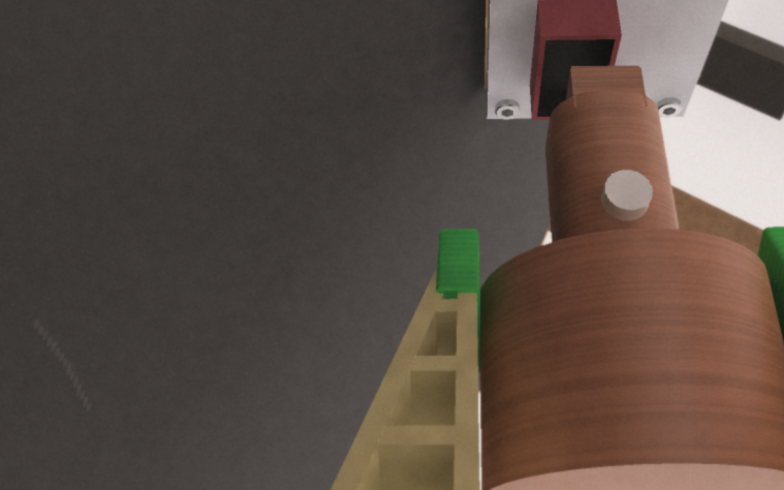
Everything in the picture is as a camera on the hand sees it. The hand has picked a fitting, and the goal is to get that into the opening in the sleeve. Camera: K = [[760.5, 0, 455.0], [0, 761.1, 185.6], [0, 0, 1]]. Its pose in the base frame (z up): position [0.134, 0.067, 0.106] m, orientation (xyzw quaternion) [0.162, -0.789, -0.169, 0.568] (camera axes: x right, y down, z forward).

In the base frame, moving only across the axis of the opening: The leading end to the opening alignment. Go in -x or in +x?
-x
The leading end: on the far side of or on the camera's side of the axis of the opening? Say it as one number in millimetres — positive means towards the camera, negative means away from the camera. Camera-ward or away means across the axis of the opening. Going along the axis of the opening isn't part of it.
1.7
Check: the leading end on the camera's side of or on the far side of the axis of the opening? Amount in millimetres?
Camera's side, 1.7 mm
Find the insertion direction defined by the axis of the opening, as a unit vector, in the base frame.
[-0.44, -0.72, -0.54]
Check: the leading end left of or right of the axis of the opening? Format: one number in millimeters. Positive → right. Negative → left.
4.7
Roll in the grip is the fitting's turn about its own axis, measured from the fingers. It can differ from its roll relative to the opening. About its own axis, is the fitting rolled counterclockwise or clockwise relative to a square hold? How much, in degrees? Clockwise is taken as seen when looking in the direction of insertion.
0°
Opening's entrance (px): [573, 80]
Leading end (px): [596, 104]
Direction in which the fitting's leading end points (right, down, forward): [0.00, -0.85, 0.52]
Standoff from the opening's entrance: 9.1 mm
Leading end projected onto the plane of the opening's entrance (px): [592, 73]
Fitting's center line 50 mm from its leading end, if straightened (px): [619, 304]
